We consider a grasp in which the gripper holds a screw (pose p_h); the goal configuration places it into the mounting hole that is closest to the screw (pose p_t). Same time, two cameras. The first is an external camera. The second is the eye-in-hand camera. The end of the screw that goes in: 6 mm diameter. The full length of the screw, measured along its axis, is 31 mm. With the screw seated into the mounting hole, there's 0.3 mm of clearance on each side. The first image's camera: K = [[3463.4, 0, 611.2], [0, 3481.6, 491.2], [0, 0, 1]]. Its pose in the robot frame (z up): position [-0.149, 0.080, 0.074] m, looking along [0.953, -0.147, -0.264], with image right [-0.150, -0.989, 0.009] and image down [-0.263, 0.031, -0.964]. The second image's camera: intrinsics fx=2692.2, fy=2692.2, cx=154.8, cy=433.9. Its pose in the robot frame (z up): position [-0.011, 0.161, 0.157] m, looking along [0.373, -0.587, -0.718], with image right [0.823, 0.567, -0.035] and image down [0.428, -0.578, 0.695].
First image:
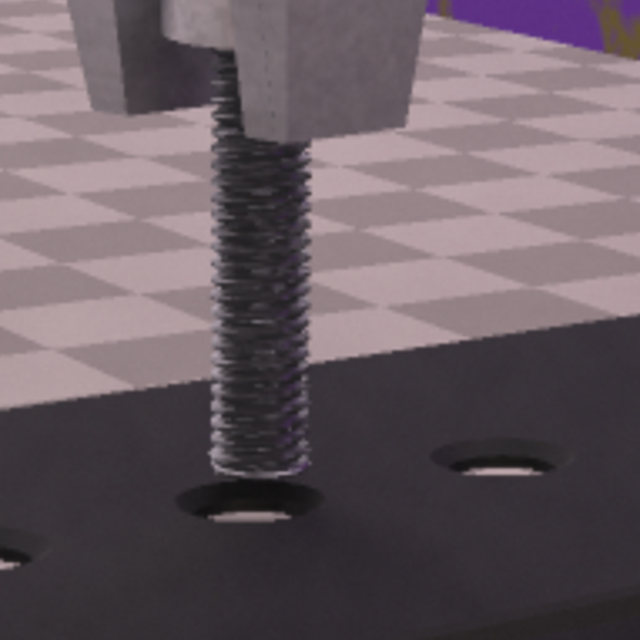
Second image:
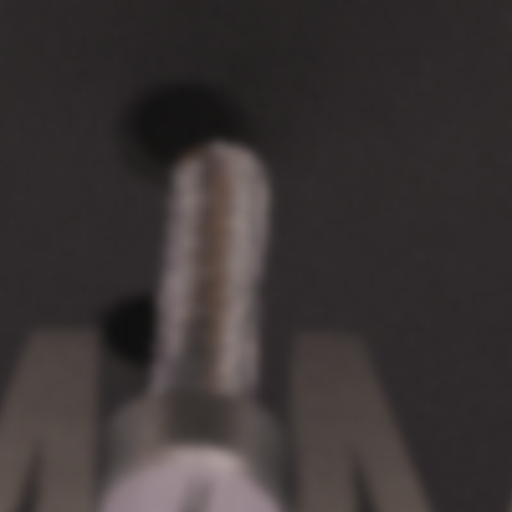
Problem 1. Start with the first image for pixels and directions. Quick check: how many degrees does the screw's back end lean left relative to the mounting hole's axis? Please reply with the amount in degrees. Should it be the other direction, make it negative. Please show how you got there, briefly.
Tip at [259, 467]
10 mm back along its center line: [260, 303]
If it were straight, that would be at [256, 302]
The difference has a component of 4.0 px right
At about 17.16 px/mm, that's 4.0 / 17.16 = 0.2 mm
Its back end leans asin(0.2 / 10) = 1° that way, so its tip points left
Final answer: -1

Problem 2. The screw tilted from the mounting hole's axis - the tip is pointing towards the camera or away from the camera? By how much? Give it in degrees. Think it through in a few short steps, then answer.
If it were straight, the screw would be seen about 75° from end-on
It's seen about 73° from end-on
Its back end leans 75 - 73 = 2° towards the camera, so its tip points away from the camera
Final answer: Away, 2°

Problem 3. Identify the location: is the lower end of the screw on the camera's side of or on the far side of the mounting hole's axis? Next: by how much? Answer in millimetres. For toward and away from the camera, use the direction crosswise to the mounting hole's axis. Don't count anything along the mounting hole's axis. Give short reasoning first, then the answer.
The first image: tip at [259, 467], mounting hole at [250, 500]
The second image: tip at [220, 179], mounting hole at [183, 136]
Let g be the gap along the axis, d the offset away from the first image's camera, and s the offset to the right in the first image
s ≈ 0.6 mm
In the first image it looks 1.9 mm out along the axis: 0.96 g + 0.27 d = 1.9
In the second image it looks 2.5 mm across the axis (right is positive): 0.81 d - 0.58 s = 2.5
Solving: g = 1.0 mm, d = 3.5 mm
Final answer: Far side, 3.5 mm

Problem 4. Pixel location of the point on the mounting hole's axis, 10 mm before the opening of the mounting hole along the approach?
[246, 332]

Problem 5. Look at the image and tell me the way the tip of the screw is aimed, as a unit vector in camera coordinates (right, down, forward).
[-0.03, 0.96, 0.29]

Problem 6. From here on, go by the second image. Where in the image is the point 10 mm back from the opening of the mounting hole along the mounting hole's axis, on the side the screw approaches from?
[179, 237]

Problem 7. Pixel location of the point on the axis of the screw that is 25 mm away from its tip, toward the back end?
[197, 451]

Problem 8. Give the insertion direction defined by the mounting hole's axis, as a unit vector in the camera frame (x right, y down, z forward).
[0.04, -0.69, 0.72]

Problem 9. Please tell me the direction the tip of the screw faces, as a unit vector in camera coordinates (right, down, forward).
[0.07, -0.69, 0.72]

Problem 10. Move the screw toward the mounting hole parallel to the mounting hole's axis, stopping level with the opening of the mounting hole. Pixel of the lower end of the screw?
[221, 169]

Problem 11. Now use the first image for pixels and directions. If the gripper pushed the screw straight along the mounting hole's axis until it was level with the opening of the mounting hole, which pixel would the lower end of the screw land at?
[259, 484]

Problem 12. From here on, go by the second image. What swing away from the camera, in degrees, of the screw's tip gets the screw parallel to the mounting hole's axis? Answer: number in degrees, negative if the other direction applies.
0
